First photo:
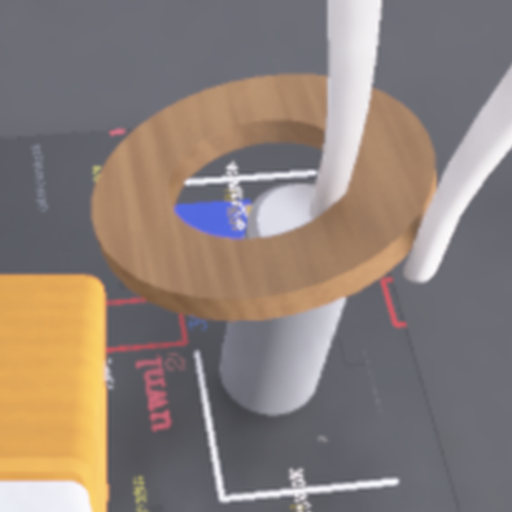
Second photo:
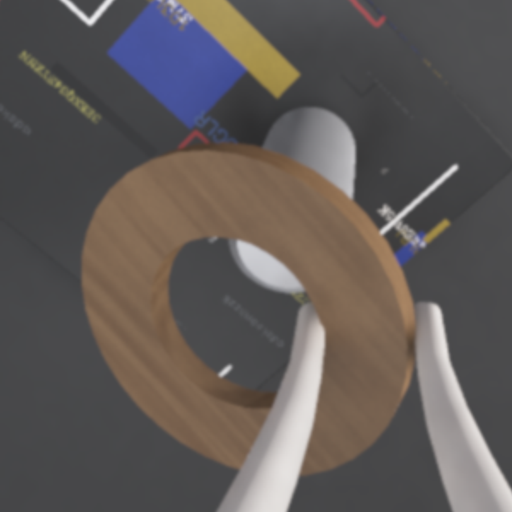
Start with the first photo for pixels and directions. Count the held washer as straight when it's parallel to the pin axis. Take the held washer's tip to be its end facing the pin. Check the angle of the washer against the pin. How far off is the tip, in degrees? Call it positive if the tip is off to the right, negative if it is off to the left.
+17°
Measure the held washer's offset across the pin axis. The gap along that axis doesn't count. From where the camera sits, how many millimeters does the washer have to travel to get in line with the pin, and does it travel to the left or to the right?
9 mm, to the right
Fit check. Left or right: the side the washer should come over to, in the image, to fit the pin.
Right
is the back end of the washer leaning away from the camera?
yes
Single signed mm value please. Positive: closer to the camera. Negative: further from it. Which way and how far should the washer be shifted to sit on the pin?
-6
